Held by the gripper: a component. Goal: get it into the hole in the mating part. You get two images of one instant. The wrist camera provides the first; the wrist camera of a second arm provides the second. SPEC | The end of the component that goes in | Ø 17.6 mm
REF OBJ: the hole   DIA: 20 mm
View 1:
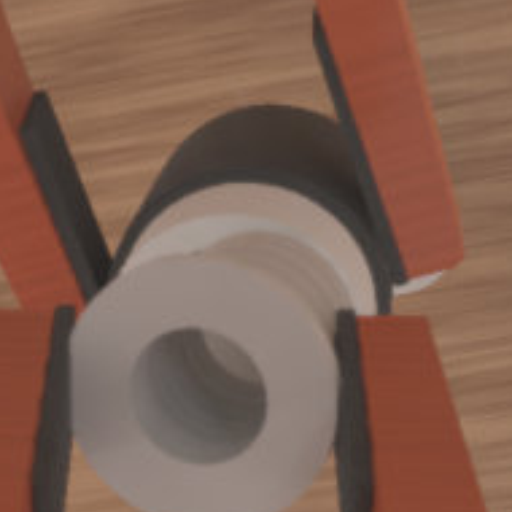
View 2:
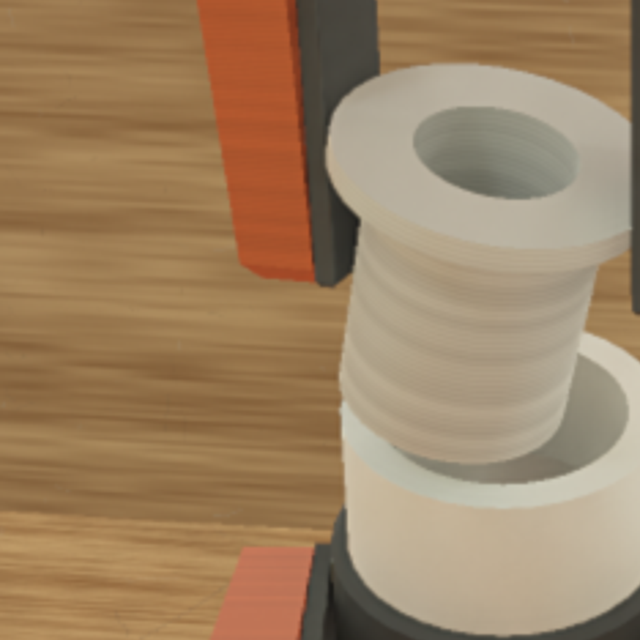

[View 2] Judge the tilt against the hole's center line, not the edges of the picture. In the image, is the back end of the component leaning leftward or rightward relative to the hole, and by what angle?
Rightward, 9°
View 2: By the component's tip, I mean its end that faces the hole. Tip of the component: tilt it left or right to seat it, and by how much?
Right by 9°
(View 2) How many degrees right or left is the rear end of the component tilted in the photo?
9° right.
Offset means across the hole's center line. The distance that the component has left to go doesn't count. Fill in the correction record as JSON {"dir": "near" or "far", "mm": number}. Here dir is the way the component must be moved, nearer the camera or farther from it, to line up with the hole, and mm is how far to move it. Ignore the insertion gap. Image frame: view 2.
{"dir": "far", "mm": 2.3}
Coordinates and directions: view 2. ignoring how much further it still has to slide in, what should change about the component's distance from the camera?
make it farther
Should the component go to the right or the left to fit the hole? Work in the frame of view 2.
It should go to the right.
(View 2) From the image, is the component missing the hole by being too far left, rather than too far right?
Yes
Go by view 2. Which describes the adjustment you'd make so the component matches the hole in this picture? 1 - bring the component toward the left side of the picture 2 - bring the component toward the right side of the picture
2
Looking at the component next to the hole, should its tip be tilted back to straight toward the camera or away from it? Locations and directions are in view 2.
Its tip should be tilted back toward the camera.
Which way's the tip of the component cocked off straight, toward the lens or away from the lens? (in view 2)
Away
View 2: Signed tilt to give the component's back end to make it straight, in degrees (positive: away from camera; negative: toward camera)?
+3°
